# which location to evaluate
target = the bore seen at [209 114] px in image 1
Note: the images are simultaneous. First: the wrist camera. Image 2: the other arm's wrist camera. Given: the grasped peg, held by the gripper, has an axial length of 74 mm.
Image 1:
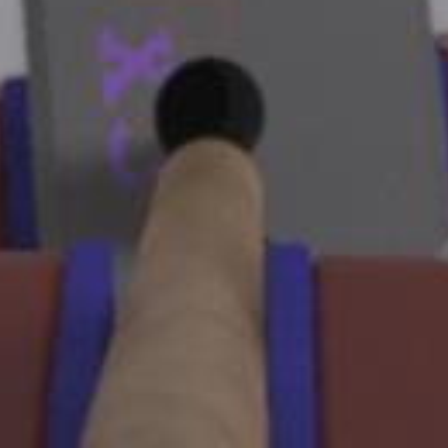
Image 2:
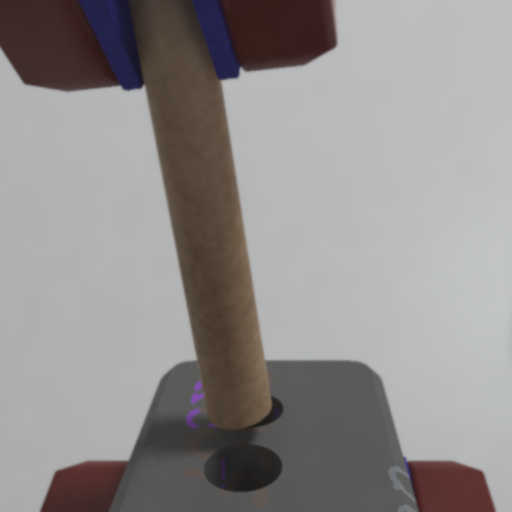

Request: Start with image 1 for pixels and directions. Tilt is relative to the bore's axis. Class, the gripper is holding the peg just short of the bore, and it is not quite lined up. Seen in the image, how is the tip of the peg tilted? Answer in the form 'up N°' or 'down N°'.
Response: up 5°

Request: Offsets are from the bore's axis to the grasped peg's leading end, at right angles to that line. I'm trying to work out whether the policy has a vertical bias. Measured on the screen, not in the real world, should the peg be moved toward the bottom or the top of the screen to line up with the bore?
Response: Top

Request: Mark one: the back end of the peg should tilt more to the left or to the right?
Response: right
